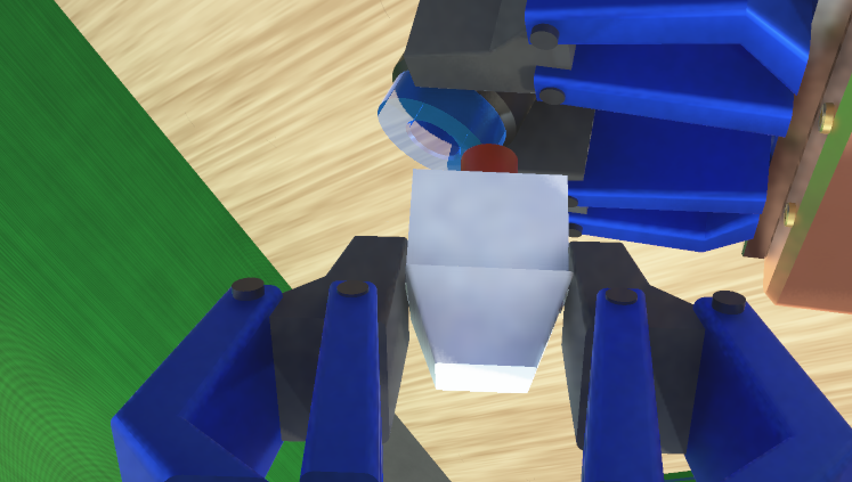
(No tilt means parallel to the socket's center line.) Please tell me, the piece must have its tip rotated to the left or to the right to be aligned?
To the right.
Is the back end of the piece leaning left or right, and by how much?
Right, 23°
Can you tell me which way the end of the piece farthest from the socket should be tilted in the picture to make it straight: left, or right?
Left
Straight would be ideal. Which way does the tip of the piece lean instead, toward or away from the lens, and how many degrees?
Away from the lens, 8°
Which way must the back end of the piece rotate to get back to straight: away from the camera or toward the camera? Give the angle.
Away from the camera, 8°
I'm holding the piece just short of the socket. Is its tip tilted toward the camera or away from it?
Away from the camera.
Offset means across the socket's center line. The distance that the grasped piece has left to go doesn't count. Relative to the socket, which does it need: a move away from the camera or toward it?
away
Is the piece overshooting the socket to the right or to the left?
right
